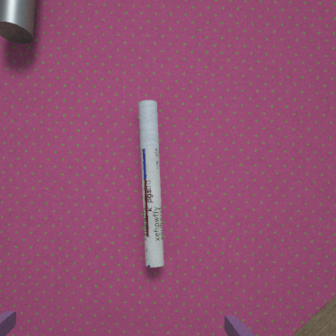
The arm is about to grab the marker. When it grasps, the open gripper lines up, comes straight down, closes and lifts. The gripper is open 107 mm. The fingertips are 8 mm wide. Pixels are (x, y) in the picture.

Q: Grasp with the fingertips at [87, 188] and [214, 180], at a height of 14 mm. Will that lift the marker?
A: No
